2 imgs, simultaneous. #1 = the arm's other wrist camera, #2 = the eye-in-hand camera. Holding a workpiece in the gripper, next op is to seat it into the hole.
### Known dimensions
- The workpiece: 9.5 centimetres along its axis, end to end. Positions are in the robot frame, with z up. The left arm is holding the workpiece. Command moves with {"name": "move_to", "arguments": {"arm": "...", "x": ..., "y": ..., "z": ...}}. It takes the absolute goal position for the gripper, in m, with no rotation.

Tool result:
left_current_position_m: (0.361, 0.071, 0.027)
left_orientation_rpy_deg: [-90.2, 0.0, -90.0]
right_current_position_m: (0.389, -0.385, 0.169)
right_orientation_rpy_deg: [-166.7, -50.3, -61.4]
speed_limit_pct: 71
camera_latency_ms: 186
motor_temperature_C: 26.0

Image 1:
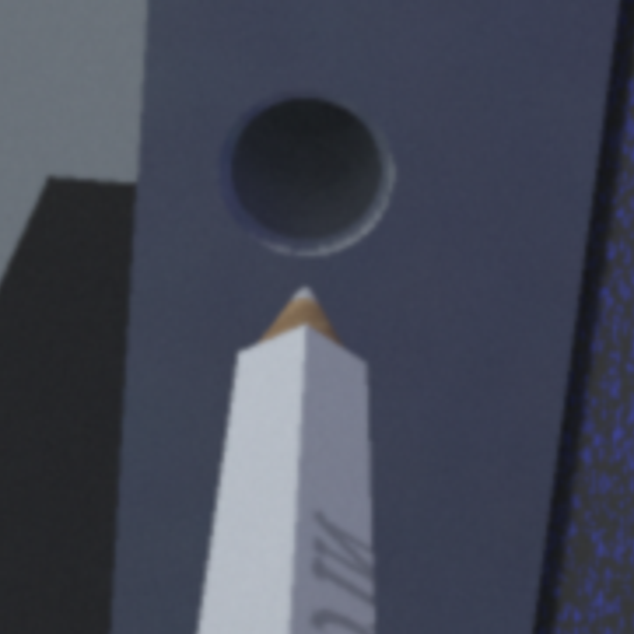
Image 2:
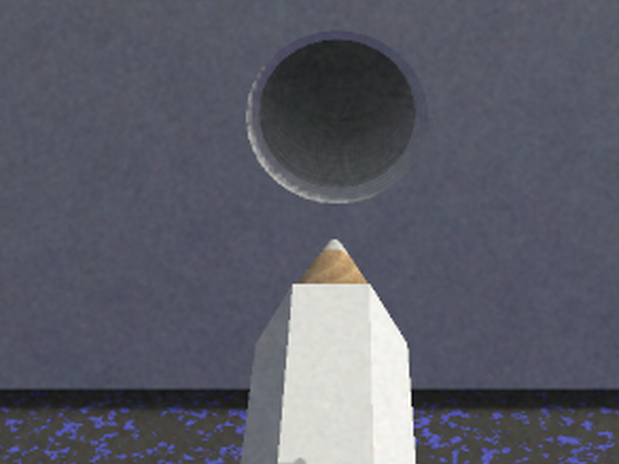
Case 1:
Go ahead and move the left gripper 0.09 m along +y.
{"name": "move_to", "arguments": {"arm": "left", "x": 0.361, "y": 0.161, "z": 0.027}}
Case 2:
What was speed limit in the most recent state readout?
71%
